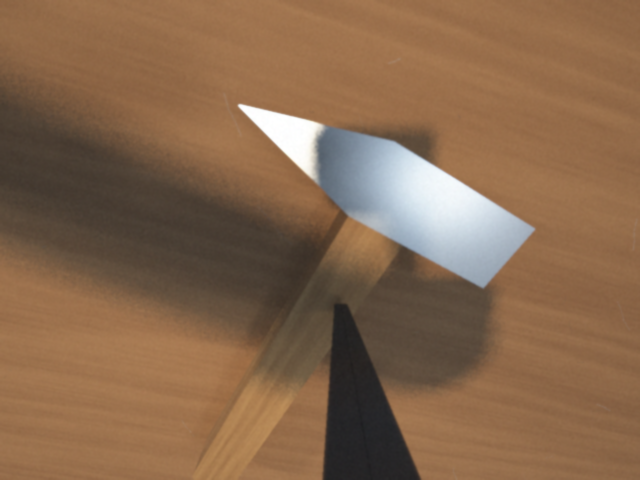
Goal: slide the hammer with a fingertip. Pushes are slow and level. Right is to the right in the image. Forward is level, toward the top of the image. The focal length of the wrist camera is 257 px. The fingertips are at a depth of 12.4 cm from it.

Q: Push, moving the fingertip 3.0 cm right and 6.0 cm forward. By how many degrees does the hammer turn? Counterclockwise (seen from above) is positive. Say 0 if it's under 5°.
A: 0

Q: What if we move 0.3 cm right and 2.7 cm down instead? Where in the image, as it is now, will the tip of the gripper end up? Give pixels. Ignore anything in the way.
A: [341, 280]
